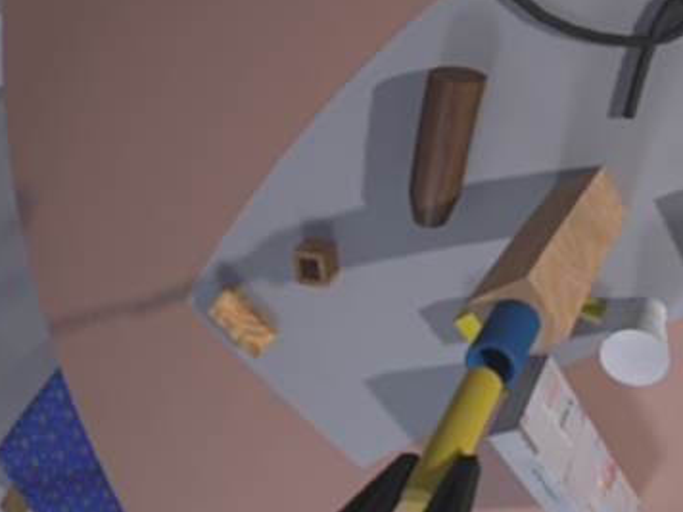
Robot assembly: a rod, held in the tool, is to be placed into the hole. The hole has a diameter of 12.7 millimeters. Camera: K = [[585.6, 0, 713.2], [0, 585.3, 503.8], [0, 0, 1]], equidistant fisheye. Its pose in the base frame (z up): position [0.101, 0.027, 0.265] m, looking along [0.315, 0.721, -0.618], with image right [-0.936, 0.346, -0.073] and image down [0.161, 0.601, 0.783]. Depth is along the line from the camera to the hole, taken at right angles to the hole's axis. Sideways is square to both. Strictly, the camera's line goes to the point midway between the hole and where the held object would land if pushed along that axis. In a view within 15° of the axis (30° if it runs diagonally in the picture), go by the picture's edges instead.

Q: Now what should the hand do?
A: It's lined up and straight, so push it straight in.

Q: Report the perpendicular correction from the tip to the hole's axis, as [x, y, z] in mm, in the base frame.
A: [0.0, 0.0, 0.0]

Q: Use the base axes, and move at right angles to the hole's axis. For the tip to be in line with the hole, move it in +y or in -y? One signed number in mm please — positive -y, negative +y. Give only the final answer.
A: 0.0

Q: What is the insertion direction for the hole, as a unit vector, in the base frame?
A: [0.00, 0.00, -1.00]

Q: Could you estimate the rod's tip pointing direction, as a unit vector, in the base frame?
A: [0.00, 0.00, -1.00]
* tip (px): (482, 382)
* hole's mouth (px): (490, 366)
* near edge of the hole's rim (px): (497, 353)
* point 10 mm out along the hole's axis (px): (479, 387)
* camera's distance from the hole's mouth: 18.7 cm
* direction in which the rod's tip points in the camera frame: [0.08, -0.78, 0.62]
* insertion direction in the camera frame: [0.07, -0.78, 0.62]
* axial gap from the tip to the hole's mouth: 7.6 mm
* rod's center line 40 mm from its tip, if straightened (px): (433, 483)
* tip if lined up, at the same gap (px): (482, 382)
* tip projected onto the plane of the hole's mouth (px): (490, 366)
